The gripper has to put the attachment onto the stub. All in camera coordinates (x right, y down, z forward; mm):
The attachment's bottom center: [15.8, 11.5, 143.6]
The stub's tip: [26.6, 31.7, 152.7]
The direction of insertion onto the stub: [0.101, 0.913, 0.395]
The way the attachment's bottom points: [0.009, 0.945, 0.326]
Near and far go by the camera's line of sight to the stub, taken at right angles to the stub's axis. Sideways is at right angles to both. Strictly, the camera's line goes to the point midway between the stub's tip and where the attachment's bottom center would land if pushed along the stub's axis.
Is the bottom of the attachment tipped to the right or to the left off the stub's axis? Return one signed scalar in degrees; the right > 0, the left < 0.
-5

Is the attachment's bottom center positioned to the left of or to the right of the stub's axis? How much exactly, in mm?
8 mm left

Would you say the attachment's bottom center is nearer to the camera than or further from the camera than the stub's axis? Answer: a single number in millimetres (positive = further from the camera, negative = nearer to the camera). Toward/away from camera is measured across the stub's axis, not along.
-1

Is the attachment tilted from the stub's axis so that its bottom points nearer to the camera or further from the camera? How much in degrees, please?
5 deg nearer
